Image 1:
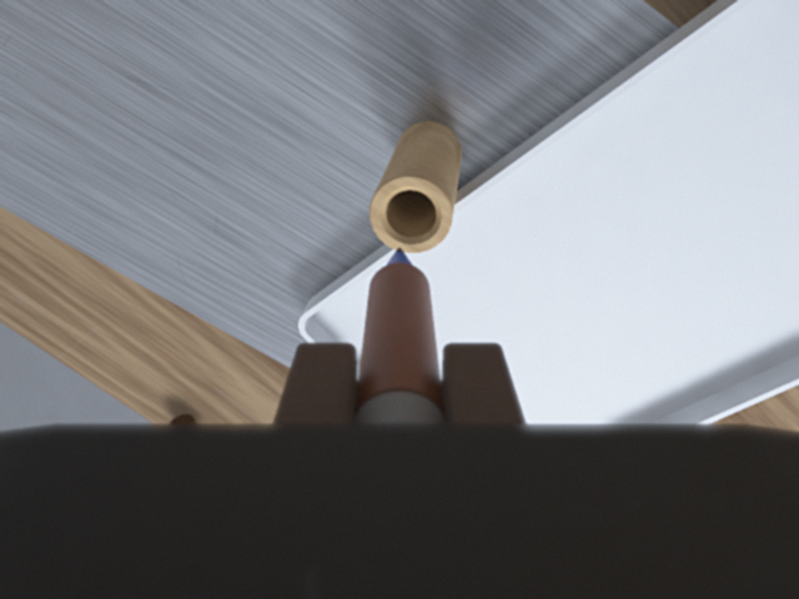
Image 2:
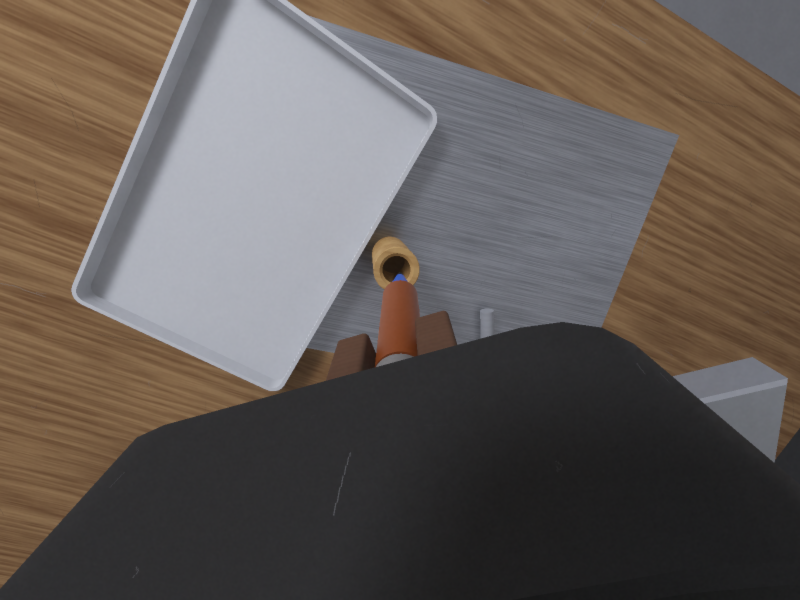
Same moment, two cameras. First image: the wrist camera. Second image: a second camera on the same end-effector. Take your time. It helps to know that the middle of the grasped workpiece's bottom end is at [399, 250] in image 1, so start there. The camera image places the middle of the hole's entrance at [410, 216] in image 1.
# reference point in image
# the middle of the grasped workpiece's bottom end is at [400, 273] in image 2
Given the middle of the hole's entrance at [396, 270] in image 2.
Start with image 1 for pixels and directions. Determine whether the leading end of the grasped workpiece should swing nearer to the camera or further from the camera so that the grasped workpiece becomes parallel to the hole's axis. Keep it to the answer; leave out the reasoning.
nearer

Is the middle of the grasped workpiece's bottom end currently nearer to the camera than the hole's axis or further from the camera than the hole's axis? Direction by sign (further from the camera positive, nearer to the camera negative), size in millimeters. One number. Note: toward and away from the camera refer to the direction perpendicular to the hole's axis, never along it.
2

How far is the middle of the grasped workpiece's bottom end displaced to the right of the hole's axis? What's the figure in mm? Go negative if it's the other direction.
0
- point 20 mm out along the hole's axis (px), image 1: [401, 245]
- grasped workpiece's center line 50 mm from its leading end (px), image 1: [399, 337]
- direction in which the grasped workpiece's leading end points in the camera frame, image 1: [0.00, -0.41, 0.91]
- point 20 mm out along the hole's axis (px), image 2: [400, 278]
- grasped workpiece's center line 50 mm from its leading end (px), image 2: [400, 322]
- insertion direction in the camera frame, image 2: [-0.09, -0.27, 0.96]
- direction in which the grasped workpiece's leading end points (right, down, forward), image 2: [0.00, -0.41, 0.91]
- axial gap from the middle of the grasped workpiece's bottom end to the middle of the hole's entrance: 19 mm
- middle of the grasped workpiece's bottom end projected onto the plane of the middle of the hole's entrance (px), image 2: [396, 266]
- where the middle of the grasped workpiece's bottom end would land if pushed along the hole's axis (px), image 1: [407, 222]

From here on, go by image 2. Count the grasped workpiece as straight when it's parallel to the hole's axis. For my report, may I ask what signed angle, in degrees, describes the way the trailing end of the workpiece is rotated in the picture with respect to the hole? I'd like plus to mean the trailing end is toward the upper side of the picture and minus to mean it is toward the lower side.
-9°

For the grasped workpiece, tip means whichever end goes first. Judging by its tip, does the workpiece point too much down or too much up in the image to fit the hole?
up
